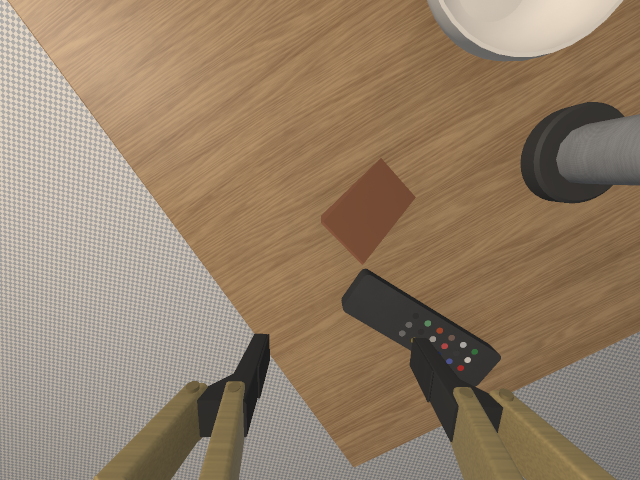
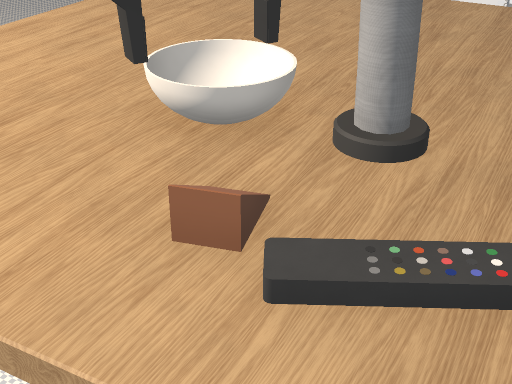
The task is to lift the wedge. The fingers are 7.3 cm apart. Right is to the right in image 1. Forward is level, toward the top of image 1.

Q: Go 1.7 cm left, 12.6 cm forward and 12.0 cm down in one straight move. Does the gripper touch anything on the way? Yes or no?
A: No
